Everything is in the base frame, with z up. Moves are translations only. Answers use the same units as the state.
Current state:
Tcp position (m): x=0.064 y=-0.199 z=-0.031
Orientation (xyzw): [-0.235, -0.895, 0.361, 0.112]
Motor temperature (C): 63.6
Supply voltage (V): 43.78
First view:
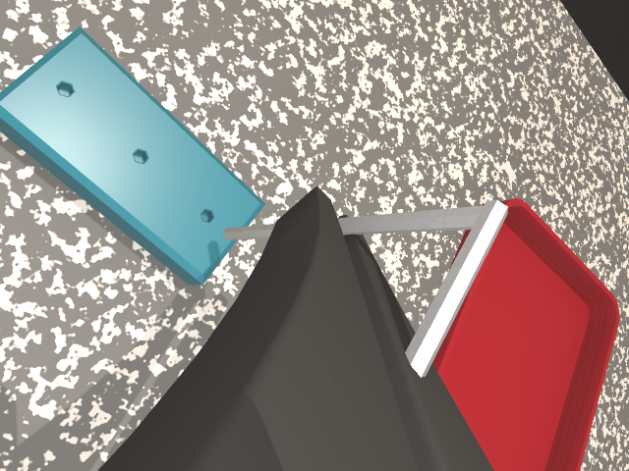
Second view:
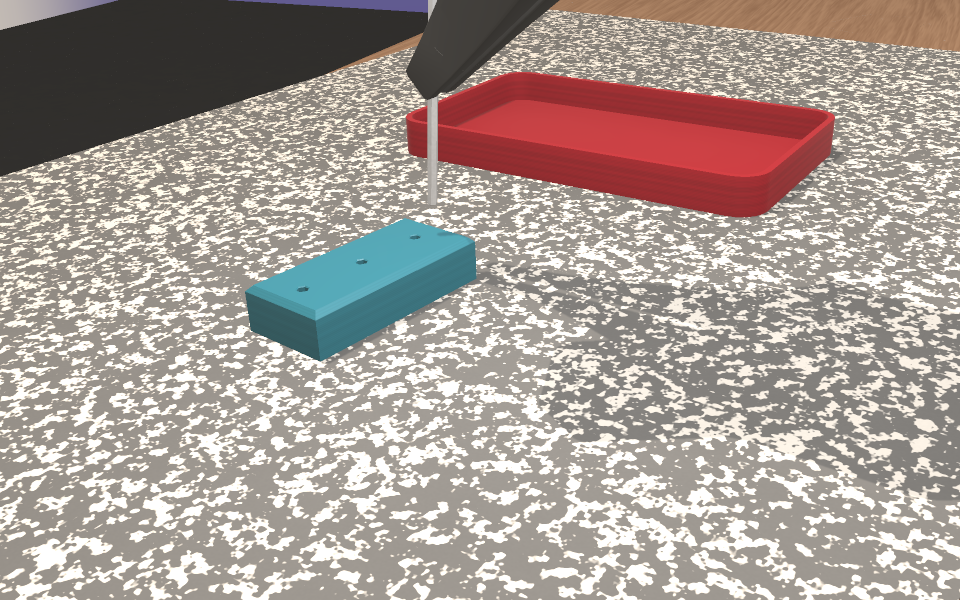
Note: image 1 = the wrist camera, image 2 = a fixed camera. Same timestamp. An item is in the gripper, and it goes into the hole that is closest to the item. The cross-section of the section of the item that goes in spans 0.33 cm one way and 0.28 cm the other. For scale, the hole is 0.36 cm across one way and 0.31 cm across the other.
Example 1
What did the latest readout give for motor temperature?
63.6 C
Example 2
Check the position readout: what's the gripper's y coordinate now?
-0.199
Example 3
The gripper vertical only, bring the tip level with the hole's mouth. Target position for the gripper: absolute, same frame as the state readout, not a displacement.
x=0.064 y=-0.199 z=-0.041
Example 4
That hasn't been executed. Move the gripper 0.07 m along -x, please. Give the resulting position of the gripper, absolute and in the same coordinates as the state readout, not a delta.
x=-0.006 y=-0.199 z=-0.031
